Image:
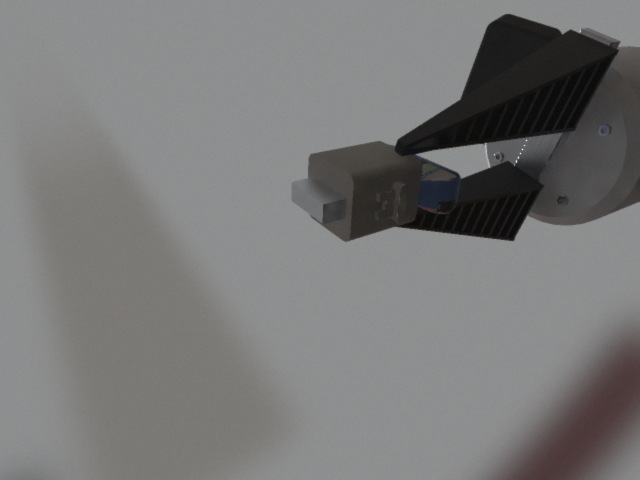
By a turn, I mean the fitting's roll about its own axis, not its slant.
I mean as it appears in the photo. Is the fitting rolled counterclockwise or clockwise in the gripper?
counterclockwise

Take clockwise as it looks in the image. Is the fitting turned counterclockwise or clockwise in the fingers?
counterclockwise
